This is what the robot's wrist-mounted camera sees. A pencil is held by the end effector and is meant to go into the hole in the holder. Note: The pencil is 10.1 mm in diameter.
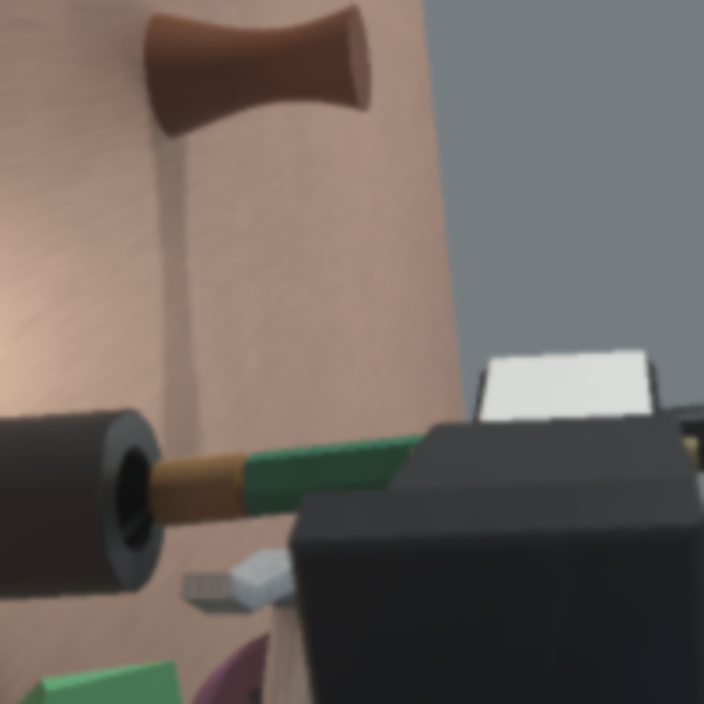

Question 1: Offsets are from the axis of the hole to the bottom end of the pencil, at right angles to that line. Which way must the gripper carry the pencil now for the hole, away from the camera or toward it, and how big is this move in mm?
Toward the camera, 4.0 mm.
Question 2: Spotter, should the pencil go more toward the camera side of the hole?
Yes
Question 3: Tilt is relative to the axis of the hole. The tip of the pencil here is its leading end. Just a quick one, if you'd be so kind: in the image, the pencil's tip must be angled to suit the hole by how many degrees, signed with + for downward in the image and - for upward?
-2°
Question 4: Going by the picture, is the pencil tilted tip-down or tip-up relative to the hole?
tip-down
